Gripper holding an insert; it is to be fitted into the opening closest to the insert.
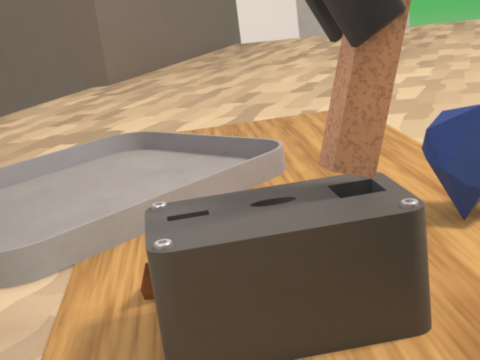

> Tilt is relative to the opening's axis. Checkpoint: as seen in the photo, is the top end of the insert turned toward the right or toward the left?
right
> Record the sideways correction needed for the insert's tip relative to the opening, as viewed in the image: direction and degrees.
Right, 16°
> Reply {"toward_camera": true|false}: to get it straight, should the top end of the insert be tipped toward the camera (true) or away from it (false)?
{"toward_camera": true}
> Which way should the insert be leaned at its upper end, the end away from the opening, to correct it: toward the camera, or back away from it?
Toward the camera
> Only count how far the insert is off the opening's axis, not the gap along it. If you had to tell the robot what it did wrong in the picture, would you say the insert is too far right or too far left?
I'd say it's too far left.
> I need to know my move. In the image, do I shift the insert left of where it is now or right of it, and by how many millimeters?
Right of it, 3.1 mm
